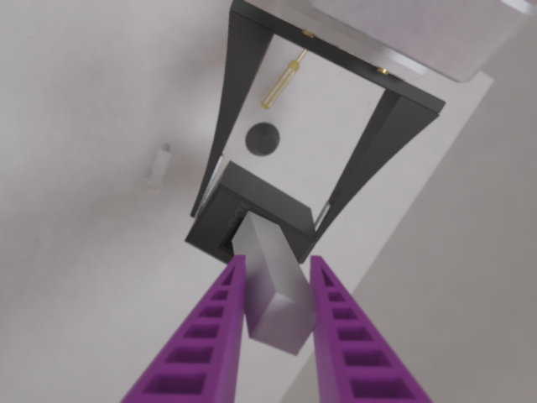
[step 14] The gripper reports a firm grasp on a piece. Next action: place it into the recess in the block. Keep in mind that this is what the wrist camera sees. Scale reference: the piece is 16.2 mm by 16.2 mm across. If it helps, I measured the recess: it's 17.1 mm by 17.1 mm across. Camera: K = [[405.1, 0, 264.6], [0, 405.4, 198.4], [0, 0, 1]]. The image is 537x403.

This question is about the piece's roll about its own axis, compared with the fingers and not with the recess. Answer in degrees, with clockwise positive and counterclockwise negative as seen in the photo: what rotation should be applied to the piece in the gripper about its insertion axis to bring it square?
-29.4°
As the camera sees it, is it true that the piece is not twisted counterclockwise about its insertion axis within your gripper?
Yes
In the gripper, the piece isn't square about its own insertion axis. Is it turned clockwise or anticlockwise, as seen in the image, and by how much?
clockwise, 29.4°
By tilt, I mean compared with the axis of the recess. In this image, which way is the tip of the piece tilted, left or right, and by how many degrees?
Left, 9.5 degrees
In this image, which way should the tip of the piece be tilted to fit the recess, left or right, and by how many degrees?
Right, 9.5 degrees
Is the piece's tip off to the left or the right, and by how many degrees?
The left, 9.5°
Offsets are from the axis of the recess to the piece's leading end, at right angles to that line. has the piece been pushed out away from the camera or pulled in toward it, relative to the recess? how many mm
pulled in toward the camera, 8 mm
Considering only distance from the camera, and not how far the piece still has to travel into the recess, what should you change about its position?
Move it farther from the camera
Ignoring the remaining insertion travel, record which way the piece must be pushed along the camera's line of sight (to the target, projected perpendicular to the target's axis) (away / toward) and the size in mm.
Away, 8 mm
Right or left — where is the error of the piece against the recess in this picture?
Right
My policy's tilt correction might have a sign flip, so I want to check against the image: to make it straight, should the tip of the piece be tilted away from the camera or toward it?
The tip should be tilted toward the camera.
